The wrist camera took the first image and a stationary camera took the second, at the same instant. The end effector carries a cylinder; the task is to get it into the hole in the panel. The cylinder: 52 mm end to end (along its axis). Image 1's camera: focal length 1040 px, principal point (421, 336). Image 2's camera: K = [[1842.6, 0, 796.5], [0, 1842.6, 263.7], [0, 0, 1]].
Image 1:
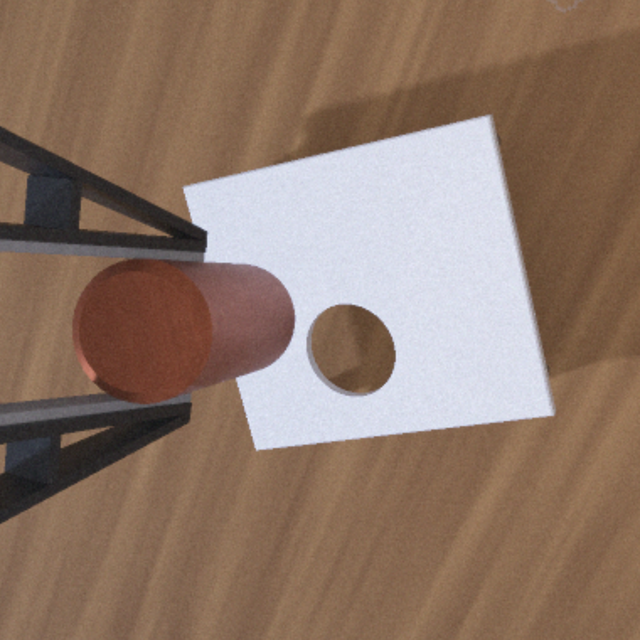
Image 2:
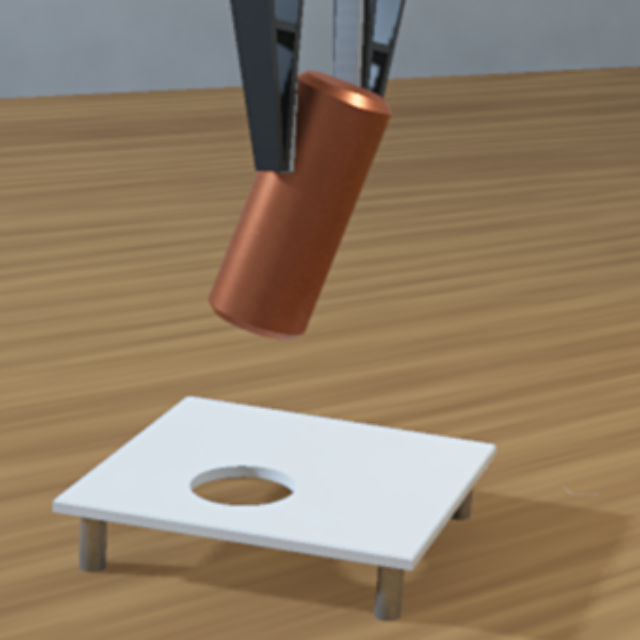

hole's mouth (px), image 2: (243, 485)
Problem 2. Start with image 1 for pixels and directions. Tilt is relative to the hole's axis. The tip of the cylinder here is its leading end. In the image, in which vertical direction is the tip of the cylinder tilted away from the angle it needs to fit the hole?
Down
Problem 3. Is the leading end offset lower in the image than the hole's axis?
no
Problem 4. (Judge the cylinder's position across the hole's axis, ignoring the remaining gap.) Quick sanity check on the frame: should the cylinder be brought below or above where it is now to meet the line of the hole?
Below
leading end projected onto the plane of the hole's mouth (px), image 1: (309, 284)
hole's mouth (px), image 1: (350, 350)
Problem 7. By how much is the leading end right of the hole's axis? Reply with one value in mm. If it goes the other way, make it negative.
-9.1
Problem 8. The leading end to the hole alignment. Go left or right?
right
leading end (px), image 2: (253, 323)
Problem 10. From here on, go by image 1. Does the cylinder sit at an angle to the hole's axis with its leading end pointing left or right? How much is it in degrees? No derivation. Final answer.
left, 11.9°
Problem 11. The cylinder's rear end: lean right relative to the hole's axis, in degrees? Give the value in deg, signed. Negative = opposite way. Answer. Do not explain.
+11.9
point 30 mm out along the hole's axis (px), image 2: (250, 342)
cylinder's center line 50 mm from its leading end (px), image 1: (141, 331)
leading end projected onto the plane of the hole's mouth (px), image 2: (246, 453)
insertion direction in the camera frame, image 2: [-0.13, 0.96, 0.27]
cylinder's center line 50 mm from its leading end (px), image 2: (344, 94)
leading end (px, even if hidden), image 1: (244, 318)
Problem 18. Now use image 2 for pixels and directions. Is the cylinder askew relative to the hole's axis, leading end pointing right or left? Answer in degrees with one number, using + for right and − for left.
-17.4
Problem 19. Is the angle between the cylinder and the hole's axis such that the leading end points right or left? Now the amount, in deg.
left, 17.4°
